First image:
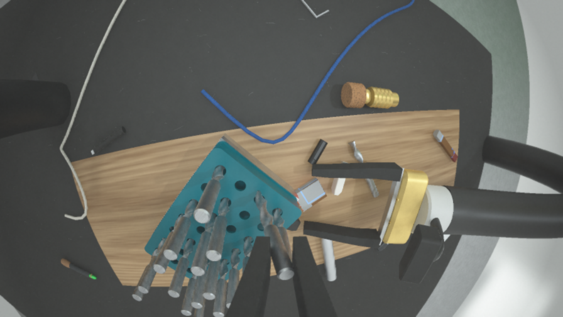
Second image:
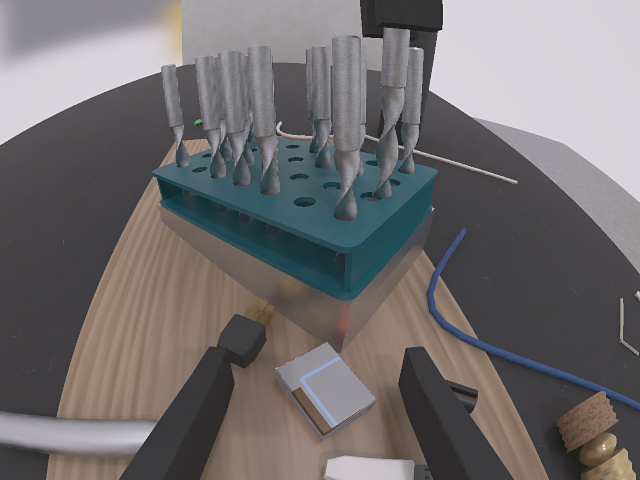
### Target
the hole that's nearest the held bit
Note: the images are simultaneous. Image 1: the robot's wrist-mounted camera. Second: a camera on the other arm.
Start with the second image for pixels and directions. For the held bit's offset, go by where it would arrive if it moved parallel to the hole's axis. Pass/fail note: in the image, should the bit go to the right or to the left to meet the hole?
To the left

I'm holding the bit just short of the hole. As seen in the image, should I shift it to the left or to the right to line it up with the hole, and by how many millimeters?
To the left, 5.1 mm

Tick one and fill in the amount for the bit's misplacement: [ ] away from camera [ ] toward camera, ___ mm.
Away from camera, 1.5 mm

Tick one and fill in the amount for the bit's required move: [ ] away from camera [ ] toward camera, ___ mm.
Toward camera, 1.5 mm

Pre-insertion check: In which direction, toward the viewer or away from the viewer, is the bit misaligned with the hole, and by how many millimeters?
Away from the viewer, 1.5 mm

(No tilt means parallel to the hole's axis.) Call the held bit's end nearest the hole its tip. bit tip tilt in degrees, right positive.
-2.3

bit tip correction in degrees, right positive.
2.3

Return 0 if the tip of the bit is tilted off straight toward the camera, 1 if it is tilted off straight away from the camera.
1

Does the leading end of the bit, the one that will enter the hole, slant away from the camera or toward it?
away

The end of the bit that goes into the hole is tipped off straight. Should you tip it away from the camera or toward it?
toward
